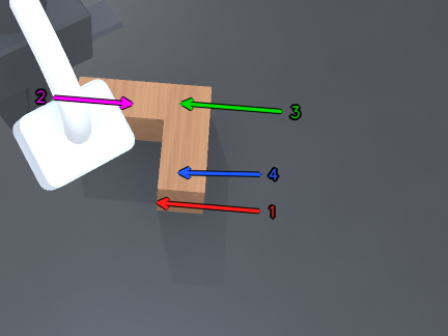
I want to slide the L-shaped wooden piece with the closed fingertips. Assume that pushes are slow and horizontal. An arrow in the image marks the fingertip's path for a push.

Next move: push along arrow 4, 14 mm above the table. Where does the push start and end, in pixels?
From [259, 174] to [180, 172]

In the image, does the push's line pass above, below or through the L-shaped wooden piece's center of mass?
Below it

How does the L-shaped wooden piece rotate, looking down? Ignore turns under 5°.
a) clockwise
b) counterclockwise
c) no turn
a
